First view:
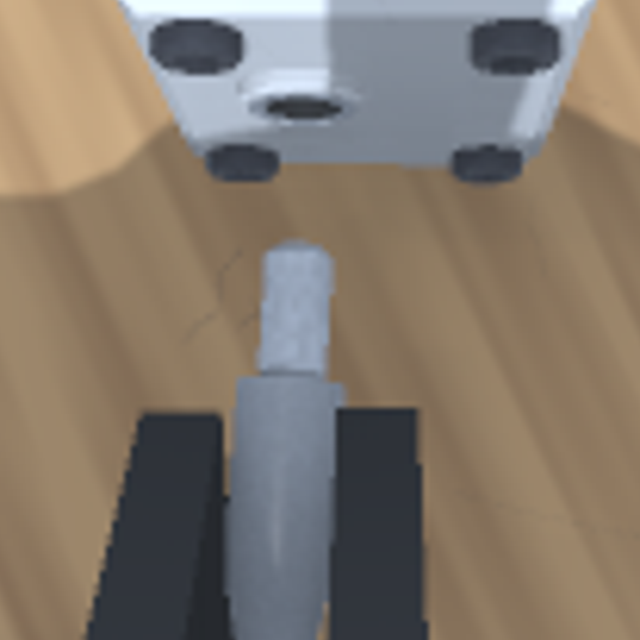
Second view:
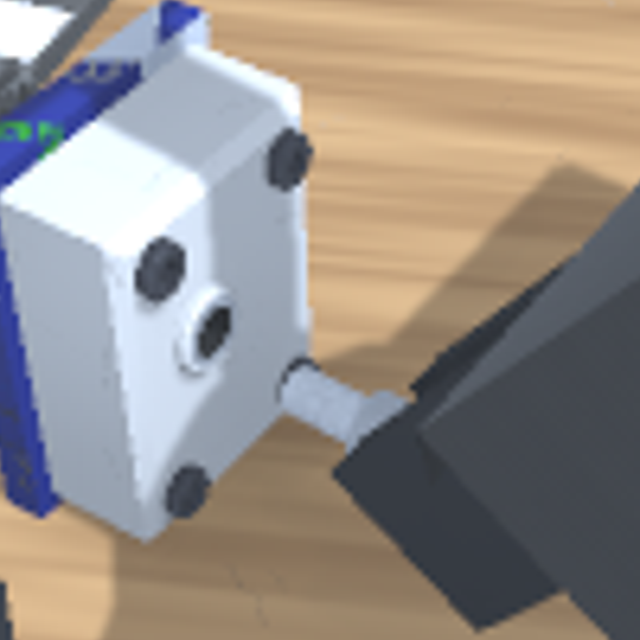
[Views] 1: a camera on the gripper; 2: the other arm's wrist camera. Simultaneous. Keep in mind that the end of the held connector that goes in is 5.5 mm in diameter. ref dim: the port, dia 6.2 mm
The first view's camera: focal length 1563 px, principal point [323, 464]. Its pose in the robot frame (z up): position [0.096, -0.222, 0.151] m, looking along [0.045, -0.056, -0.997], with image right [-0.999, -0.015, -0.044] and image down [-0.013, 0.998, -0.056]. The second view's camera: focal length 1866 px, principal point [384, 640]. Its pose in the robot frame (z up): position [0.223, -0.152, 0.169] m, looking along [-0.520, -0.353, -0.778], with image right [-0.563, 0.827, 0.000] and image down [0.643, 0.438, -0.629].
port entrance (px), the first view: [302, 108]
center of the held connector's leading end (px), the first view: [299, 247]
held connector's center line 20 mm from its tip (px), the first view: [284, 495]
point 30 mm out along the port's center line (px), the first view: [296, 488]
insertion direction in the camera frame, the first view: [0.02, -1.00, 0.06]
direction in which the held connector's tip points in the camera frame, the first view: [0.06, -1.00, 0.07]
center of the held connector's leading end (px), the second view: [290, 386]
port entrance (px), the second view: [214, 331]
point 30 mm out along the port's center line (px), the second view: [439, 438]
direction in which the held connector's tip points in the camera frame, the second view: [-0.80, -0.46, 0.39]
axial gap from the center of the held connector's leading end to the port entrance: 10.6 mm
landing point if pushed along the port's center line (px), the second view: [215, 349]
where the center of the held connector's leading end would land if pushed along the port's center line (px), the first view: [301, 117]
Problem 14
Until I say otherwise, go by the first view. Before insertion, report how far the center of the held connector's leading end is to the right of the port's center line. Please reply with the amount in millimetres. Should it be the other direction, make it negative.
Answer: 0.0
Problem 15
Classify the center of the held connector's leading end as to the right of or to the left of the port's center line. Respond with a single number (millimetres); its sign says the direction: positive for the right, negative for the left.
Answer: 0.0
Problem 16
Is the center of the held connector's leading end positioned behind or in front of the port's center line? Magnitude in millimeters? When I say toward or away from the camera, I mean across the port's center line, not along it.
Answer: 2.6 mm behind
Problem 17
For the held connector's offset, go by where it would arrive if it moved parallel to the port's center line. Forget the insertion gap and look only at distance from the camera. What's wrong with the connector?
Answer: Too far from the camera.
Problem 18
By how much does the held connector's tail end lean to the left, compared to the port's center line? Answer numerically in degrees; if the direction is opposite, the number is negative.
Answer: 3
